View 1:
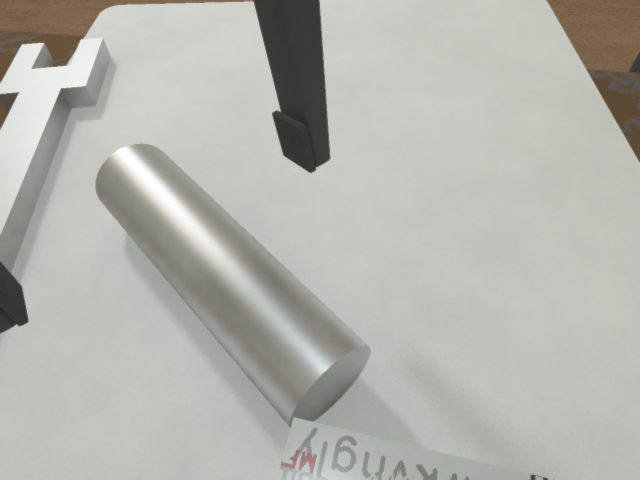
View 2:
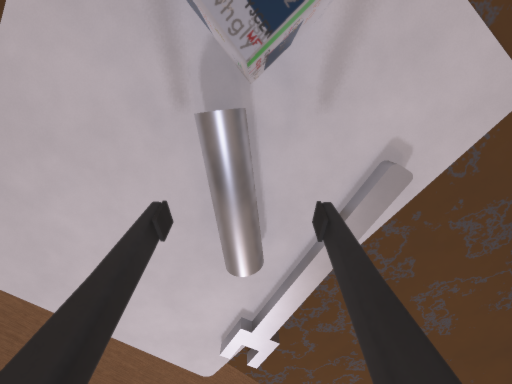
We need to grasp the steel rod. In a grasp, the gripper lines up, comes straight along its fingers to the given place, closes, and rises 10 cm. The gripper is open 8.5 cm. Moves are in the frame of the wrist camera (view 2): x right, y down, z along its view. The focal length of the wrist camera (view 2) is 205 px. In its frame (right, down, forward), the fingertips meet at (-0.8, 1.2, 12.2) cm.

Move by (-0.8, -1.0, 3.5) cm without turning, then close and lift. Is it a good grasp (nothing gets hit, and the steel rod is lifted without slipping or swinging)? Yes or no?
Yes

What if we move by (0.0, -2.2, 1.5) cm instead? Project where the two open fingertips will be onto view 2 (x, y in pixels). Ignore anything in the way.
(180, 175) and (307, 175)

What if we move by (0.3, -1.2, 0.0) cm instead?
(175, 191) and (318, 191)

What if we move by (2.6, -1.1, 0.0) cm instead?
(214, 193) and (357, 193)

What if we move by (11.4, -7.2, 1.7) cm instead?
(349, 102) and (475, 102)

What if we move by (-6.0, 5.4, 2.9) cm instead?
(106, 281) and (221, 281)

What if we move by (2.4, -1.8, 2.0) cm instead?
(217, 183) and (340, 183)

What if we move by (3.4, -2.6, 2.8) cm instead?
(232, 172) and (349, 172)
